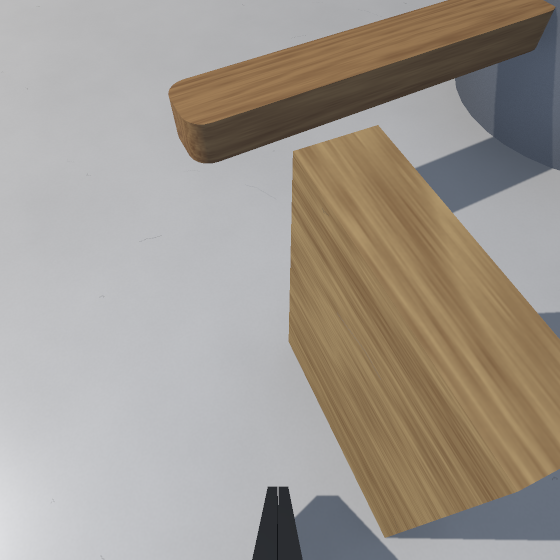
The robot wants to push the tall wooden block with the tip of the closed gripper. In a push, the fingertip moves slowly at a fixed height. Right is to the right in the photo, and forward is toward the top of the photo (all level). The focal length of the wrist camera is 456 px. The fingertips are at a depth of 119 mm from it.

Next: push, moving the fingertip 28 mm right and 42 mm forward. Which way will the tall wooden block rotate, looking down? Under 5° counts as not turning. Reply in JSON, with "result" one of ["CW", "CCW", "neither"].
{"result": "CW"}

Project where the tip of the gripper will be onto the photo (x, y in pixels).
[369, 352]

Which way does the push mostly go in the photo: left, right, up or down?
up

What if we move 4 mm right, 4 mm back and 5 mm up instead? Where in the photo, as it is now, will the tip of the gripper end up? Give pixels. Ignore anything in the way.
[294, 518]
